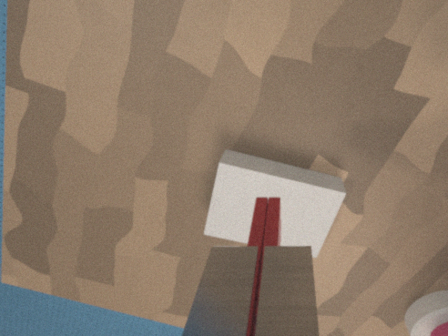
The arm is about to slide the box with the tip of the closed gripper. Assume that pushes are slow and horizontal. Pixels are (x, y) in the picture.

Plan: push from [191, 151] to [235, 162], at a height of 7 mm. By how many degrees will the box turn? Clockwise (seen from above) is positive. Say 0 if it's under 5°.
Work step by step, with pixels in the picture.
In the picture, it goes mostly right.
The center of mass is at [273, 206].
The push's line passes above the center of mass.
Pushing right, above the center of mass, turns it clockwise.
Answer: 8
